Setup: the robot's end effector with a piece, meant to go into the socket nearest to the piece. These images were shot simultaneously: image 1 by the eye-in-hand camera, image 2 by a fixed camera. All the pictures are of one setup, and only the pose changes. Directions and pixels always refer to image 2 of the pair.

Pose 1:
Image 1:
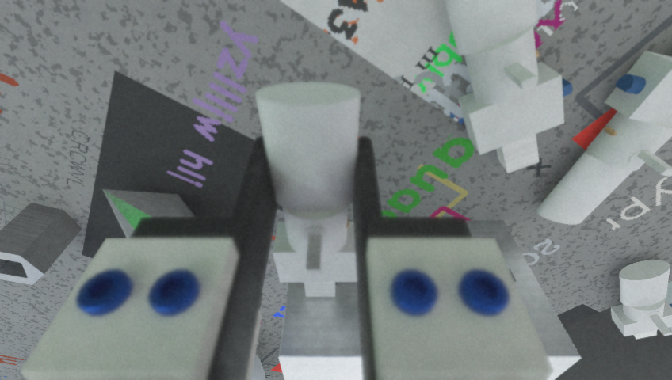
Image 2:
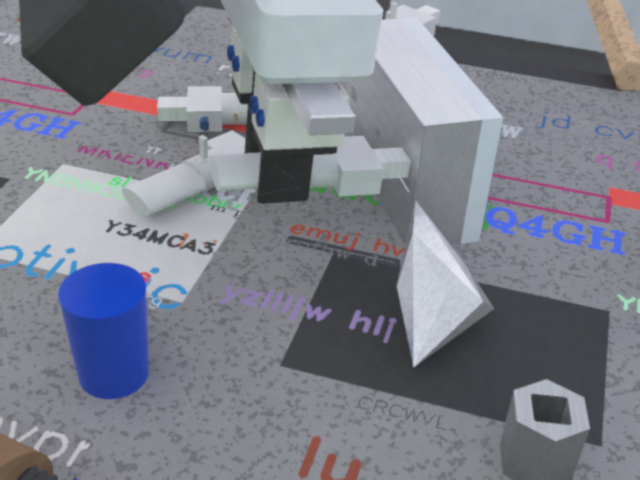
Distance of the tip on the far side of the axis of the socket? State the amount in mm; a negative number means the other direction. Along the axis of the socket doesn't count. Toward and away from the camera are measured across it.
-3

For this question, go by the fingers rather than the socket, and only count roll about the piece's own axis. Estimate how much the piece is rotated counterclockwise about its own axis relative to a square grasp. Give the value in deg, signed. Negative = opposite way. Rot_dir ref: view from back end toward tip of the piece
0

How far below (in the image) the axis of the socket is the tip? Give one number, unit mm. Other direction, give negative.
-4

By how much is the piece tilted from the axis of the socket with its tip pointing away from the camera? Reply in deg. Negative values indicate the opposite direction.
+3

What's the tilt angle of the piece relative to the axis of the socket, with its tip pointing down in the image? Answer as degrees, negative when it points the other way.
+3

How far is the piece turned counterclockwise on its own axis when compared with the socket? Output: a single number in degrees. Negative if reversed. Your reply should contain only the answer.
0

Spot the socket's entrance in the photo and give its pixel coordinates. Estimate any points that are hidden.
(404, 175)

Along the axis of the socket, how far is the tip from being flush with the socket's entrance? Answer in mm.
1 mm

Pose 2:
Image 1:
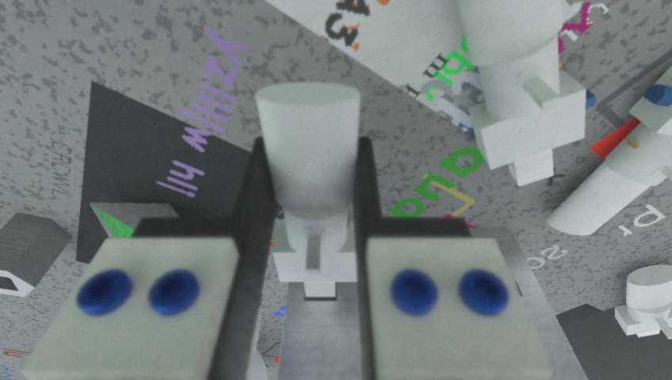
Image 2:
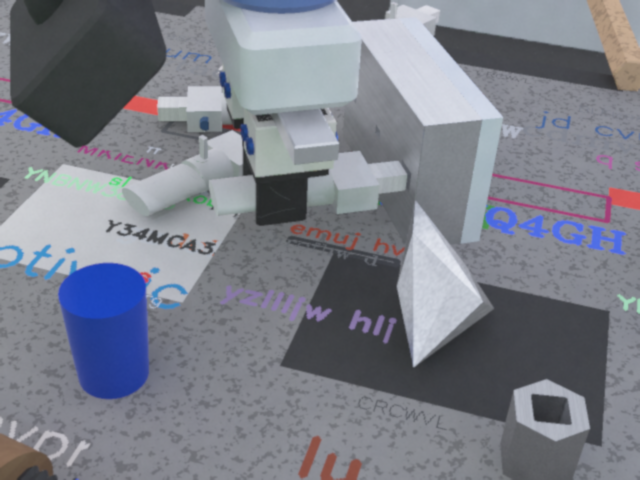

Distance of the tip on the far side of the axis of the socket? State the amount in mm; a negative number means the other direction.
0

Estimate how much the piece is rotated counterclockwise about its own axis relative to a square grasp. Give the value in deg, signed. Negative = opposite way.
0

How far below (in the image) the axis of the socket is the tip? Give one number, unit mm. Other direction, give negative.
0

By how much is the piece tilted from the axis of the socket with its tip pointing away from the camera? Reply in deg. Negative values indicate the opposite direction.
0

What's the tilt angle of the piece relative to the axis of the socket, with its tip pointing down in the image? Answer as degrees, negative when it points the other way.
0

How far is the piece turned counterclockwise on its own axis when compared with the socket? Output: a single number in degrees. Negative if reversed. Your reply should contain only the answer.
0

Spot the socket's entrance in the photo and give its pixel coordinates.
(404, 175)

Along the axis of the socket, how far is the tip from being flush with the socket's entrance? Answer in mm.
1 mm
